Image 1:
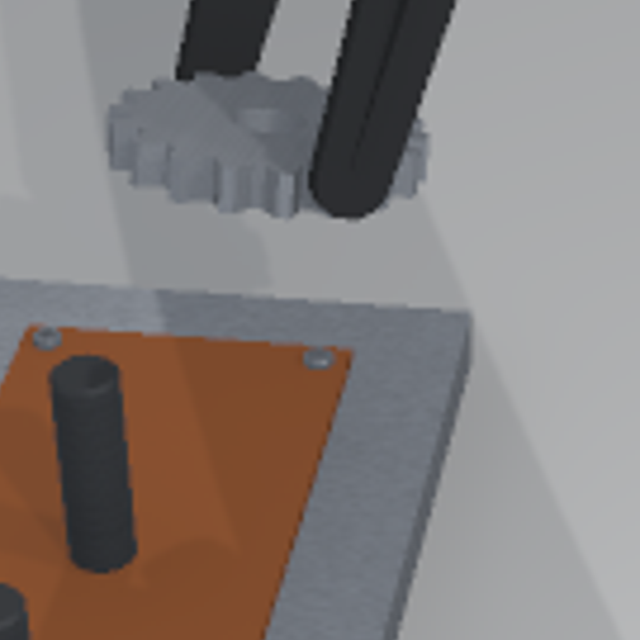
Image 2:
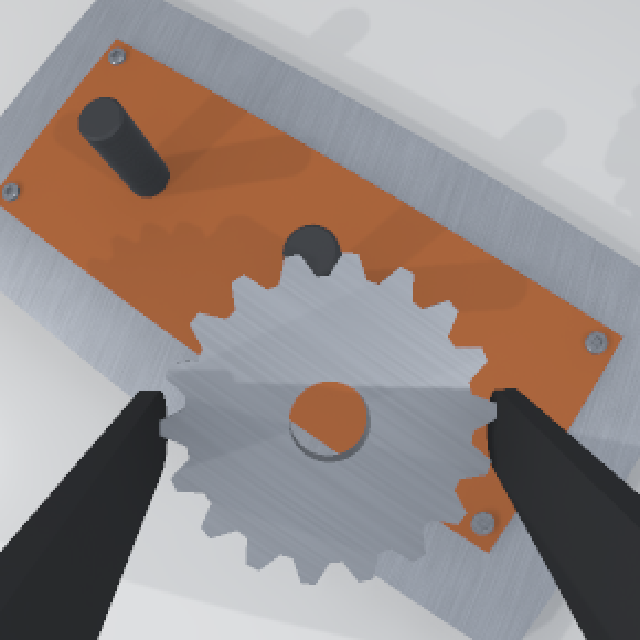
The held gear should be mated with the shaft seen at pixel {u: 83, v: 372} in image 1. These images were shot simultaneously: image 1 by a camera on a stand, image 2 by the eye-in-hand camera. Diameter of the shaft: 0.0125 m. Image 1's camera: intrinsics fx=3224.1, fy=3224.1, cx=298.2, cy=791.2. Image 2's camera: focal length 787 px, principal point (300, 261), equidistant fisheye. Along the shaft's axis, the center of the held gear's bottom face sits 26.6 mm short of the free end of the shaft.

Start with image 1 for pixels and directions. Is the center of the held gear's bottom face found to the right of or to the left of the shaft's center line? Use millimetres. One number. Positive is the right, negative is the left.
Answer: 34.2
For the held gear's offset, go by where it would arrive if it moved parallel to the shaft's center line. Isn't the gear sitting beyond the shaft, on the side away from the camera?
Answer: Yes
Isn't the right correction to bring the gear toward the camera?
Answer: Yes
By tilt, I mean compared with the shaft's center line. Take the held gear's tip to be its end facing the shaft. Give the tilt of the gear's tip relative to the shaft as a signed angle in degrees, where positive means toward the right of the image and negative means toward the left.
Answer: -8°
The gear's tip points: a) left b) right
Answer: a
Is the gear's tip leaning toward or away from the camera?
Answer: It's leaning toward the camera.
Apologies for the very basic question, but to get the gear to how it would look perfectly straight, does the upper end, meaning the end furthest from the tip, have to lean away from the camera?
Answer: No
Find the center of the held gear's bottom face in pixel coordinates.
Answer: (266, 164)
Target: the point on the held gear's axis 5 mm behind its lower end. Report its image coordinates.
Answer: (268, 136)
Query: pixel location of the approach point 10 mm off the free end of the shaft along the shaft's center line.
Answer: (78, 323)
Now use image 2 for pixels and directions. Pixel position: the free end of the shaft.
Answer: (310, 250)
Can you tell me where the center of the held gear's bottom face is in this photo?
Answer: (328, 417)
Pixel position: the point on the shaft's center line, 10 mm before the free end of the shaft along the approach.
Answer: (304, 235)
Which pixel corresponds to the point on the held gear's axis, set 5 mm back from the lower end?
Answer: (329, 420)
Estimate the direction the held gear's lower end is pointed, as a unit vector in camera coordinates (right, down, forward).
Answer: [0.00, 0.10, 0.99]
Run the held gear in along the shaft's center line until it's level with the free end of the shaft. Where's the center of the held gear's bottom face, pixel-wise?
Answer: (343, 430)
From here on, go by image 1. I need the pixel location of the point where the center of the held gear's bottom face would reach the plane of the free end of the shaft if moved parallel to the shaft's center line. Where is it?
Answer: (273, 294)
